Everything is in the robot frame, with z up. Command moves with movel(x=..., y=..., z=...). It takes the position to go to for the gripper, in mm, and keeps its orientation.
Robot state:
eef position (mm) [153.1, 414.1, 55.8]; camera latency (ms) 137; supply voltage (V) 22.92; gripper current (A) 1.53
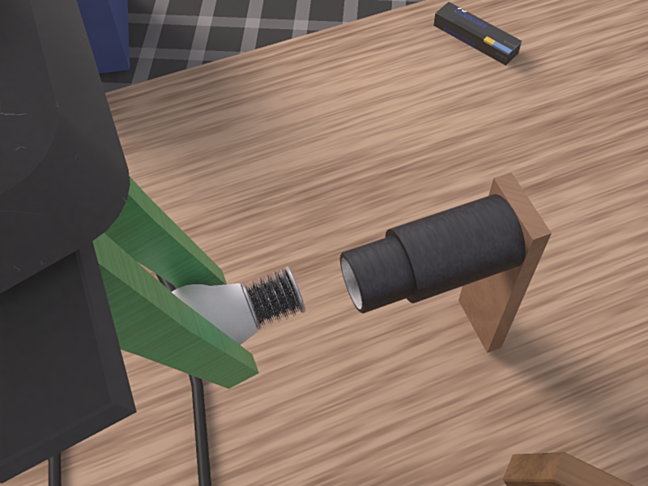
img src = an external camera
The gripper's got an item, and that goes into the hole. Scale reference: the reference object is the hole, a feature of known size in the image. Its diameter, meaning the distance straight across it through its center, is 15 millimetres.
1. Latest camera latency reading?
137 ms

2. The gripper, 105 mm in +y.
movel(x=153.1, y=519.1, z=55.8)
